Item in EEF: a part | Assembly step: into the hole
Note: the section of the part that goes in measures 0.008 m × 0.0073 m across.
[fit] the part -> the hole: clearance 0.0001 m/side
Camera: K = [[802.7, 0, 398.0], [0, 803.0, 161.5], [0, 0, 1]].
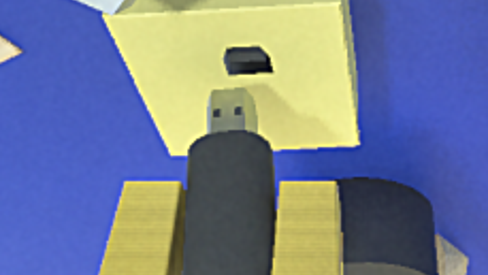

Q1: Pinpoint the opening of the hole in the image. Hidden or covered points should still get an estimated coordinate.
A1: [247, 60]
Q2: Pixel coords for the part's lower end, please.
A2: [231, 102]
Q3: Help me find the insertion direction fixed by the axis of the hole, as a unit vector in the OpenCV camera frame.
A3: [-0.05, -0.84, 0.54]
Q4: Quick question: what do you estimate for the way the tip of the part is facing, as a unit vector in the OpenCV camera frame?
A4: [-0.13, -0.78, 0.62]
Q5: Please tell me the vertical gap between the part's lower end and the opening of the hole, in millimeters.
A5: 7.0 mm
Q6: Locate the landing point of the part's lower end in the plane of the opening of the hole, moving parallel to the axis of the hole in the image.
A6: [233, 70]
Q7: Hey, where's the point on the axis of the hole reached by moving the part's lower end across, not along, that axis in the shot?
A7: [245, 92]
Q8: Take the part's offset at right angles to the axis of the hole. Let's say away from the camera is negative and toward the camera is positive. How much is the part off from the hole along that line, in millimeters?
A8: -3.1 mm
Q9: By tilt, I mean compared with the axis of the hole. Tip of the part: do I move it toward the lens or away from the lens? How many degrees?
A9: Toward the lens, 7°
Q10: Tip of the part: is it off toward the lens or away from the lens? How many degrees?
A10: Away from the lens, 7°
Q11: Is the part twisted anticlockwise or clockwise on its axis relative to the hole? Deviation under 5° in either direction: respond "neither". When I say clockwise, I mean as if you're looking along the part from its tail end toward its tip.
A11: neither
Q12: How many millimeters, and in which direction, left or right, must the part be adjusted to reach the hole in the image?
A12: 2.2 mm, right
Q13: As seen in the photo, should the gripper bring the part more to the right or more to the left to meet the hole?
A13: It should bring it more to the right.
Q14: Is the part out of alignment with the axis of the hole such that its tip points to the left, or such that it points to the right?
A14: Left
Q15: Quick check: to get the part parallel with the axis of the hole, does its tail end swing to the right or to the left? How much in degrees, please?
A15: Left, 3°
